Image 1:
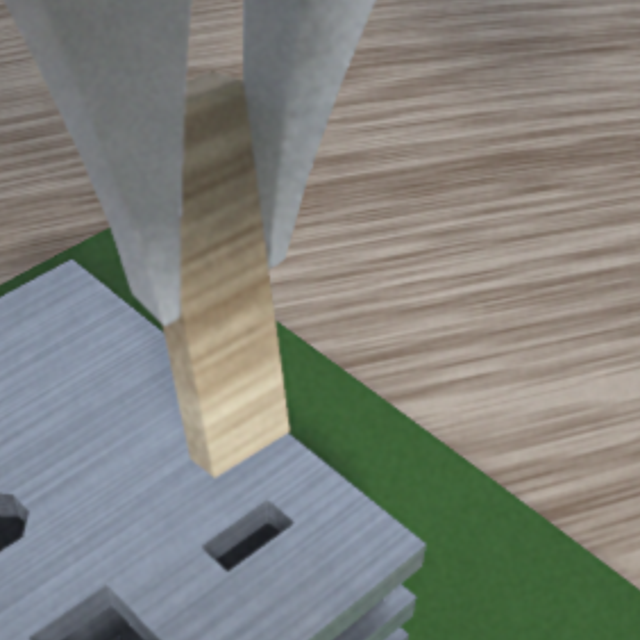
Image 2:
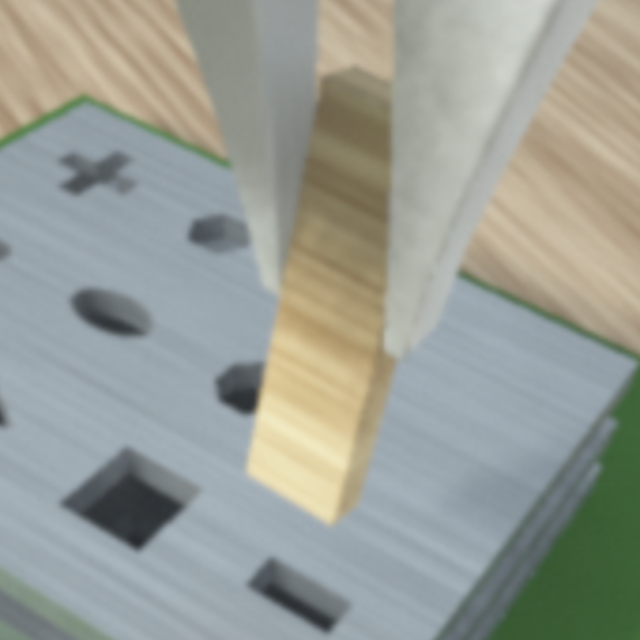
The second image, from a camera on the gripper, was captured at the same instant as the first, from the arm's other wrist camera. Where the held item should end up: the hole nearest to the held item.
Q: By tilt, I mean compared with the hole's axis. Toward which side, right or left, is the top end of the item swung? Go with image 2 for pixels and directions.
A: right

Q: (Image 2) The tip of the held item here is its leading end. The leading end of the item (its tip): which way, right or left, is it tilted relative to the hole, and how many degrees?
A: Left, 6°

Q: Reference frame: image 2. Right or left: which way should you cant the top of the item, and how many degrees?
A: Left, 6 degrees

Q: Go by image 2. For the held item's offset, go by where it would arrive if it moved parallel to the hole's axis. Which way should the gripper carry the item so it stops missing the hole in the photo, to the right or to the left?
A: It should carry it to the right.

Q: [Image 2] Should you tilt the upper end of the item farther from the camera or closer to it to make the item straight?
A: closer

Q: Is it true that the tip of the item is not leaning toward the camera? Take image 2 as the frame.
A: No

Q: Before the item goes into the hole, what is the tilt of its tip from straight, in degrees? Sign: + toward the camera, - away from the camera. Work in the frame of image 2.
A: +8°
